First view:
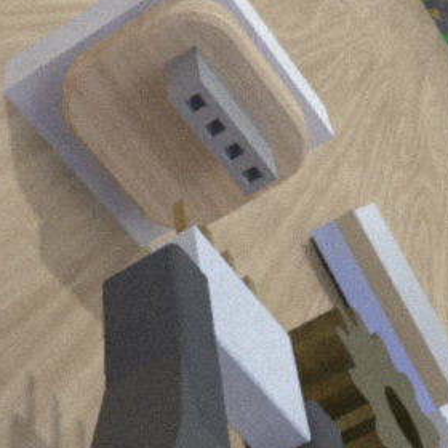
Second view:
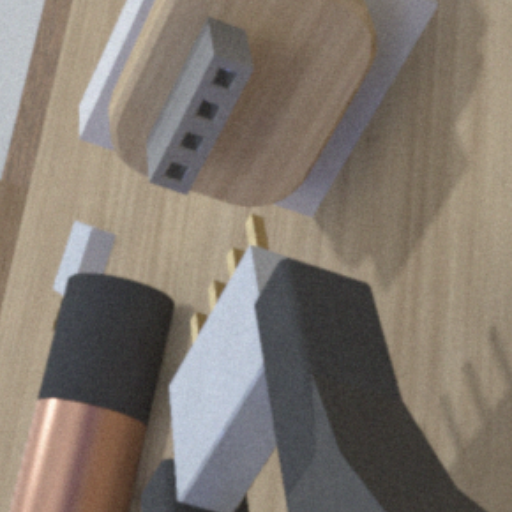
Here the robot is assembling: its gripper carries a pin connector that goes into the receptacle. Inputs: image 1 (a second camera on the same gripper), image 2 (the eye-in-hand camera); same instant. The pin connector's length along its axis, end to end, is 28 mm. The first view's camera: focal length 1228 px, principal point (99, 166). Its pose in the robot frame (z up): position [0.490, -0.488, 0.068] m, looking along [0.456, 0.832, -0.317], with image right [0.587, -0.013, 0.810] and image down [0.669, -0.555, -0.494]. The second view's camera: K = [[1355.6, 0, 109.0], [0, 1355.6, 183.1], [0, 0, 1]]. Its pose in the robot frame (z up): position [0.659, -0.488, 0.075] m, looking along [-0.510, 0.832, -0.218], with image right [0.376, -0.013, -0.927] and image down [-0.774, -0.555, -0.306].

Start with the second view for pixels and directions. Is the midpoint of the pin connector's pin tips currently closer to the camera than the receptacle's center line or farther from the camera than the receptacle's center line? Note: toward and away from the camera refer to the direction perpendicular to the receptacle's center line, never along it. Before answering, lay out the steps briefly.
The second view: leading end at (225, 270), receptacle at (200, 127)
The first view: leading end at (214, 243), receptacle at (224, 140)
Let g be the gap along the axis, d the offset away from the second view's camera, and s the offset to the right in the second view
s ≈ 0.8 mm
In the second view it looks 16.7 mm out along the axis: 0.52 g + 0.85 d = 16.7
In the first view it looks 12.7 mm out along the axis: 0.55 g - 0.48 d + 0.69 s = 12.7
Solving: g = 25.6 mm, d = 4.0 mm
Answer: Farther
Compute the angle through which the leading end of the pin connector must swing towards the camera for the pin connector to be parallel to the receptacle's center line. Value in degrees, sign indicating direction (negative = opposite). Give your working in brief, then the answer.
If it were straight, the pin connector would be seen about 38° from end-on
It's seen about 38° from end-on
Its tail end leans 38 - 38 = 0°
Answer: 0
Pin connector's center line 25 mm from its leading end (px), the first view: (234, 381)
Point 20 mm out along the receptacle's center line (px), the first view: (239, 222)
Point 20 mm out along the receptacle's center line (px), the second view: (211, 216)
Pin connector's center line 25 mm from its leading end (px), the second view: (247, 421)
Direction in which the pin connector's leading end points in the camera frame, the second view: [-0.01, -0.55, 0.83]
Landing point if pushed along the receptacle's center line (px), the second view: (209, 151)
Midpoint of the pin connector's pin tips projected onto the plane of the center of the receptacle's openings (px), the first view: (198, 136)
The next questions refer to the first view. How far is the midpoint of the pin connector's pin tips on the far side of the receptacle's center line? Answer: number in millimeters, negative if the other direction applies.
-1.5
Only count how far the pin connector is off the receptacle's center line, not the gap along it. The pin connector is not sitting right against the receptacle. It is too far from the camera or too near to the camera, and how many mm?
Too near to the camera, by 1.5 mm.
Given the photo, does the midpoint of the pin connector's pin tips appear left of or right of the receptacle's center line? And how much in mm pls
Left, 3.6 mm
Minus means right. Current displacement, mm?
3.6 mm
